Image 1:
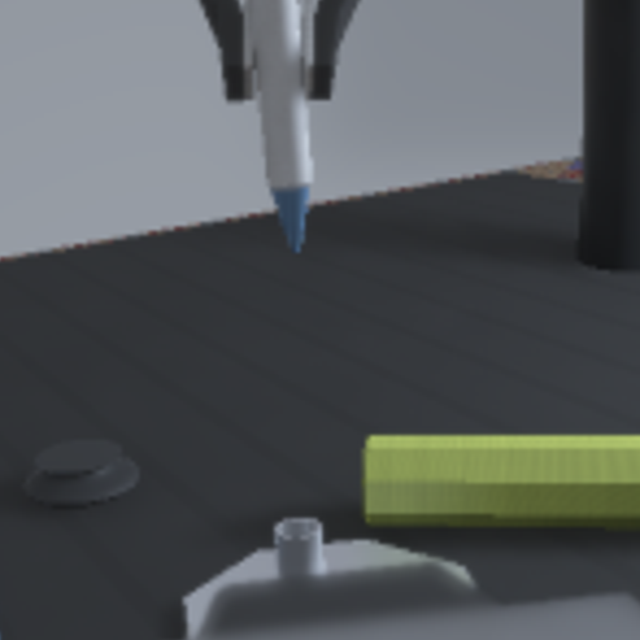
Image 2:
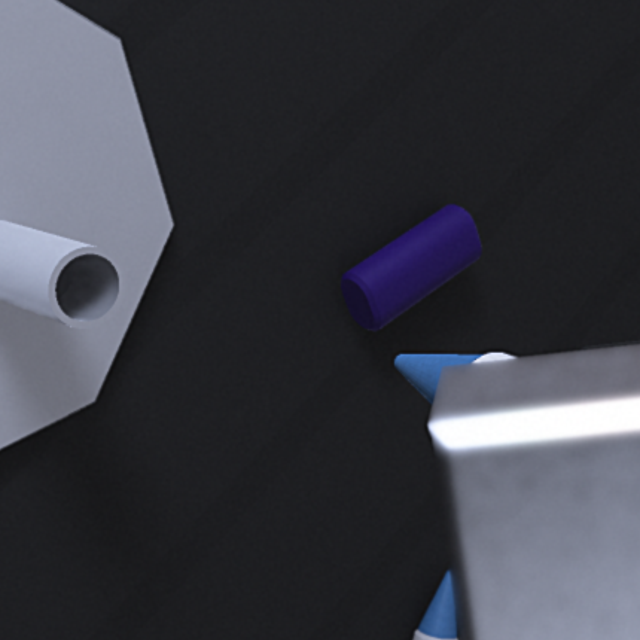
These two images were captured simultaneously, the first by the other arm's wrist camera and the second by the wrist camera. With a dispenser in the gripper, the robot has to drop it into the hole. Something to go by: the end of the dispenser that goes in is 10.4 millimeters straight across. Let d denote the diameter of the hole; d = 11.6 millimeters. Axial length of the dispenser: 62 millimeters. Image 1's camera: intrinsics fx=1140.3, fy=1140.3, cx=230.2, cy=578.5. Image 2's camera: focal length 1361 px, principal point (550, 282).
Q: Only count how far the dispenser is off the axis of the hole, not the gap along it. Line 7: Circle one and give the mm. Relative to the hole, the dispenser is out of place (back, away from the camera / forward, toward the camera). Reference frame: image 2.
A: Forward, toward the camera, 1 mm
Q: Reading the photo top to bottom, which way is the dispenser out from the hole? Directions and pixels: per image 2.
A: Toward the top
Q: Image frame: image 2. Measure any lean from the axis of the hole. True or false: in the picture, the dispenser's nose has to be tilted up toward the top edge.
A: False
